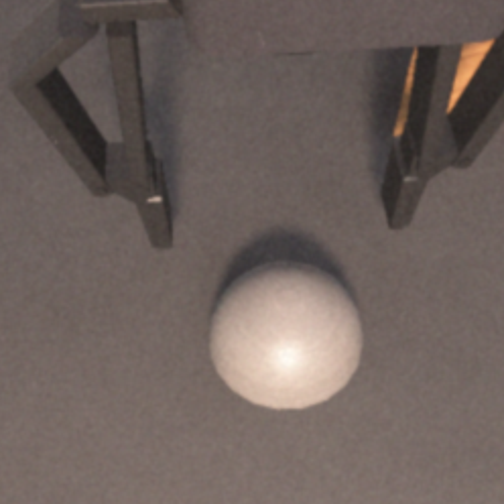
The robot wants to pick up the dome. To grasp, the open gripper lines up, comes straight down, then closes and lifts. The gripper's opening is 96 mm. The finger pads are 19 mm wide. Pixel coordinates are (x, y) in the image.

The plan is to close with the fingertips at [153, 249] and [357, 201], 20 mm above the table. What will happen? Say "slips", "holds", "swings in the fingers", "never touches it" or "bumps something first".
never touches it
